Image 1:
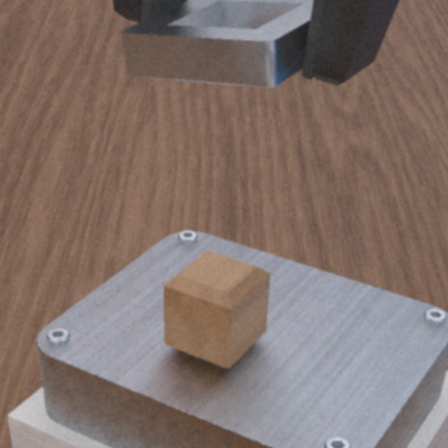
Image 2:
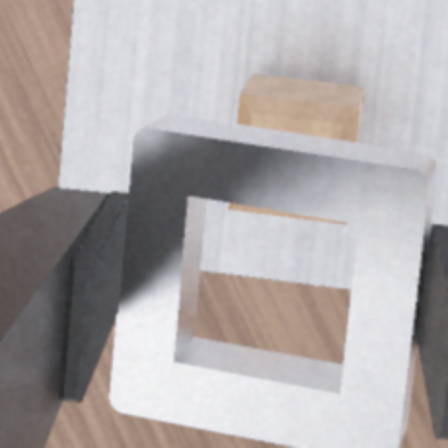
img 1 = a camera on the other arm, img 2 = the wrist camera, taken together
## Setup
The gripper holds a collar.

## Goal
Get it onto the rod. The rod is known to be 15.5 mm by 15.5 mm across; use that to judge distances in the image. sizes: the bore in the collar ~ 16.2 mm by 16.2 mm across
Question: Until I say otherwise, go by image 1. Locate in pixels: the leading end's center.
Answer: (239, 57)
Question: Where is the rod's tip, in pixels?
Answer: (217, 270)
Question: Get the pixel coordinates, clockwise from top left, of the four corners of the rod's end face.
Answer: (177, 275), (208, 250), (257, 266), (228, 292)
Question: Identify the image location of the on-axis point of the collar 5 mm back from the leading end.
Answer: (237, 25)
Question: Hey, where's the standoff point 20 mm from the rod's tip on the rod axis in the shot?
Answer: (220, 175)
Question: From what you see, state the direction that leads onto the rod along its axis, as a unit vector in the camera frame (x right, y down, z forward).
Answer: [-0.03, 0.76, 0.64]
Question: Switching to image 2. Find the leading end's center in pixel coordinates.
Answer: (281, 272)
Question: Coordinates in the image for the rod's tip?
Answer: (291, 162)
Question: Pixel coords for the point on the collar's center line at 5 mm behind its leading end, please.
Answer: (268, 288)
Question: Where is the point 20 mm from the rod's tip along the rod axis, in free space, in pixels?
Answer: (274, 206)
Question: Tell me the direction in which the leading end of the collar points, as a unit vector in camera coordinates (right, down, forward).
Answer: [0.21, -0.10, 0.97]
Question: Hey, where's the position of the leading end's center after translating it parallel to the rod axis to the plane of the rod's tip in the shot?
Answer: (315, 166)
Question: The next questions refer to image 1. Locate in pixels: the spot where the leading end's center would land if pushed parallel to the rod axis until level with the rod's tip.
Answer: (230, 275)
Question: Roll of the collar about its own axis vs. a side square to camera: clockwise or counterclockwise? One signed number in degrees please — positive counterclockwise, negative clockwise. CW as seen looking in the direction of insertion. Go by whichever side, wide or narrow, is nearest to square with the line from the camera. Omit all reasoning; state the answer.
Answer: -31
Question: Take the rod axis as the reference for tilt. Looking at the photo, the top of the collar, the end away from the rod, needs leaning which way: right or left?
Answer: right
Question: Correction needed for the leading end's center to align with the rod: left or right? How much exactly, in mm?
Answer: Left, 3 mm
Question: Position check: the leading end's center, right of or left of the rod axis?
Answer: Right
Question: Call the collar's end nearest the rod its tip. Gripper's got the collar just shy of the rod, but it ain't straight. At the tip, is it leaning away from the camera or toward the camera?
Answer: Toward
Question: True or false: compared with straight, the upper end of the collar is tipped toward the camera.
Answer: False
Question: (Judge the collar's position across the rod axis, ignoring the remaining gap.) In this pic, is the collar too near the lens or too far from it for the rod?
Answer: Too near
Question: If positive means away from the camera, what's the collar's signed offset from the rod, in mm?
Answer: -2 mm
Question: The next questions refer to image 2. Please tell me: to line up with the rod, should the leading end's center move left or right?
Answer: Left
